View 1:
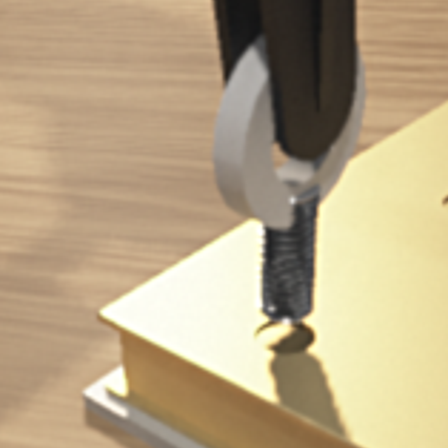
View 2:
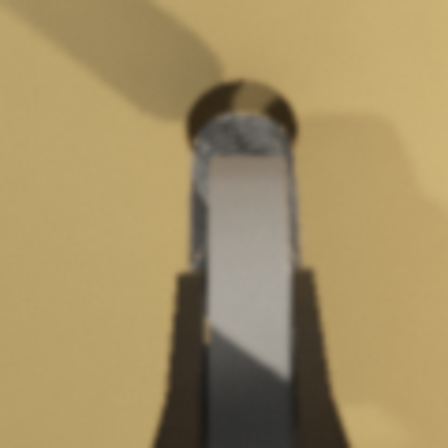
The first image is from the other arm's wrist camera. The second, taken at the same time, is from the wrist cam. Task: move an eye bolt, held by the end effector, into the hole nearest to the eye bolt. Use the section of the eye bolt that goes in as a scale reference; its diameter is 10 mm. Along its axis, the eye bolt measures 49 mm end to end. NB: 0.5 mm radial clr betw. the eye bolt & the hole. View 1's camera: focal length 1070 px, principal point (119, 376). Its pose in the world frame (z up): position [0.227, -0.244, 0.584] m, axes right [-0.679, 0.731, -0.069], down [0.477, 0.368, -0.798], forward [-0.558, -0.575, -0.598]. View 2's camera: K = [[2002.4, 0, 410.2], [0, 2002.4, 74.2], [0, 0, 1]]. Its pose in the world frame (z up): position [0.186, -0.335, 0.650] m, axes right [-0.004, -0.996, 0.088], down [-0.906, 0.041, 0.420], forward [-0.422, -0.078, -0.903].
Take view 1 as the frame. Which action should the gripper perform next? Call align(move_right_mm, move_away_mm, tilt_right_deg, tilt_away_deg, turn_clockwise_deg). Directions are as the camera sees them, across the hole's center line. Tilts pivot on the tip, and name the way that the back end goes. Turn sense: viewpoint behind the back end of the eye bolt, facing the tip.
align(0.0, 0.0, 0, 0, 0)
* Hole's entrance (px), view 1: (285, 335)
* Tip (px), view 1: (286, 309)
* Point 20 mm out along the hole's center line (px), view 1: (288, 235)
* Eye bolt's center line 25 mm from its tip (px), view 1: (290, 177)
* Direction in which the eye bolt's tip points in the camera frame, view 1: [0.07, 0.80, 0.60]
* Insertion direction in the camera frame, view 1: [0.07, 0.80, 0.60]
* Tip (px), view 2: (242, 156)
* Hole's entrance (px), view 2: (241, 130)
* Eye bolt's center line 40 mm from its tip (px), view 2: (249, 394)
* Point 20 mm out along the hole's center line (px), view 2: (244, 231)
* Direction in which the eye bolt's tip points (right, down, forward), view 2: [-0.09, -0.42, 0.90]
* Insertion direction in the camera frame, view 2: [-0.09, -0.42, 0.90]
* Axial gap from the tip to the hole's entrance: 5.5 mm
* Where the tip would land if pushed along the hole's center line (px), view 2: (241, 130)
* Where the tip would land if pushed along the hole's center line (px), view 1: (285, 335)
